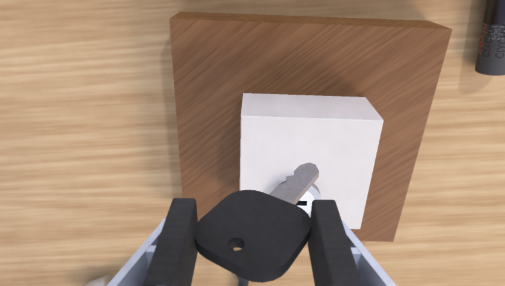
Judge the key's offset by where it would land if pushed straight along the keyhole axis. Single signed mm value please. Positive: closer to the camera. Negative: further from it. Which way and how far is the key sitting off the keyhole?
24
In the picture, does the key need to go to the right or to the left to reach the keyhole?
It needs to go to the left.
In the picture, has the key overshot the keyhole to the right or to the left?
It has overshot to the right.
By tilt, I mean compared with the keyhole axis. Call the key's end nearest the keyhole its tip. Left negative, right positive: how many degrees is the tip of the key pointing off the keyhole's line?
32°
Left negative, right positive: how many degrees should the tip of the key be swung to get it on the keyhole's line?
-32°
